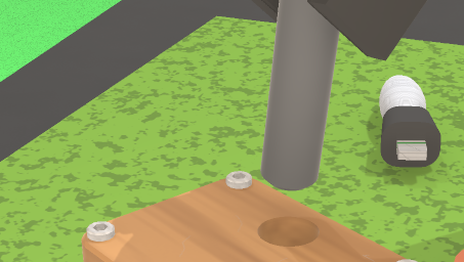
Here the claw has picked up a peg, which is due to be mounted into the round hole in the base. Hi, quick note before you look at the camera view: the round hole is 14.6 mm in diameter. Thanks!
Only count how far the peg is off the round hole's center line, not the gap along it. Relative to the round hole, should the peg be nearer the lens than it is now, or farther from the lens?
Nearer
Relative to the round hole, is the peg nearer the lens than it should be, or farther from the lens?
Farther
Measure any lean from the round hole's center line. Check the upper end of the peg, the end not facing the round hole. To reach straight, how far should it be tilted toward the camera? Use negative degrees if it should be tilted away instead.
-8°
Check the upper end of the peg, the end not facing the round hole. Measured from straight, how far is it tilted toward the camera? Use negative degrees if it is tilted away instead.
8°
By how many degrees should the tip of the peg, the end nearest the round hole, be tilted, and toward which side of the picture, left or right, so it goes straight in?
6° to the right
